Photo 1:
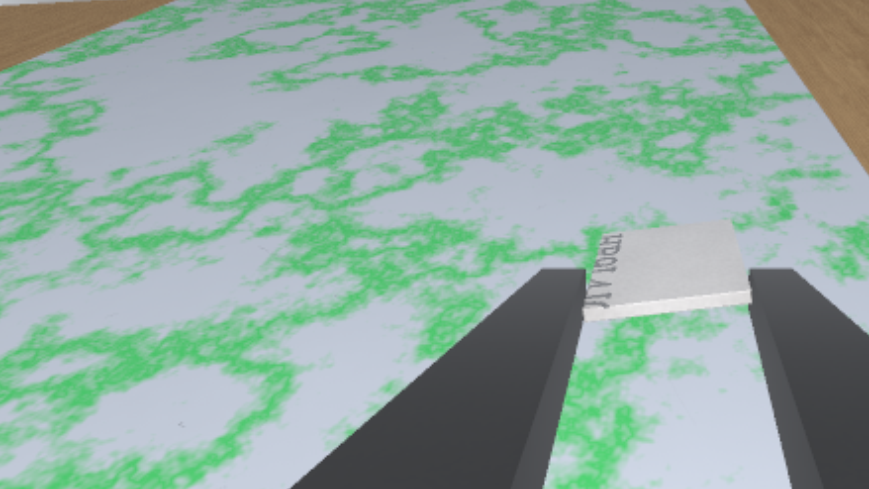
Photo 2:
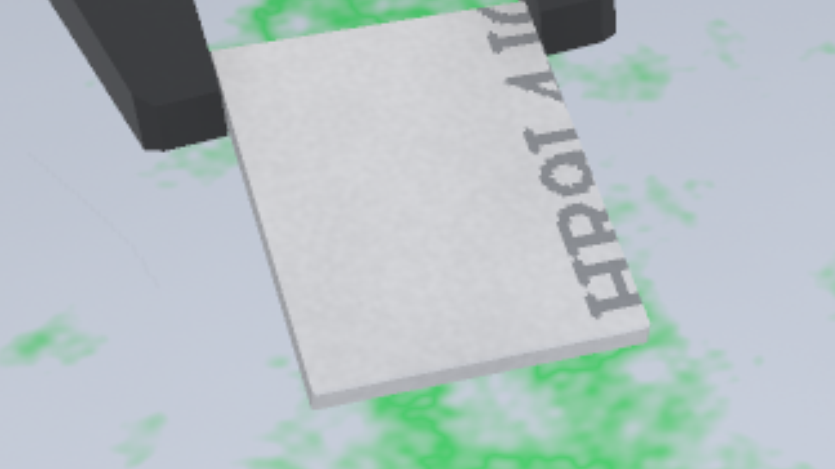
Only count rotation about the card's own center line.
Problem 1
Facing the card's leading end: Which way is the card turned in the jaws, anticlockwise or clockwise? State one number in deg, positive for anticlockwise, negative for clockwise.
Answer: -7

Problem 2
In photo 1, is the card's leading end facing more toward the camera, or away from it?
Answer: Away

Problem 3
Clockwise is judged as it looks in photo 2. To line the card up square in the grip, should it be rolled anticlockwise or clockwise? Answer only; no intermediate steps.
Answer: Anticlockwise

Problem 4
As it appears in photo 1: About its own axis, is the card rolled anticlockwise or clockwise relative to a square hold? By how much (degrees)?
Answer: Anticlockwise, 7°
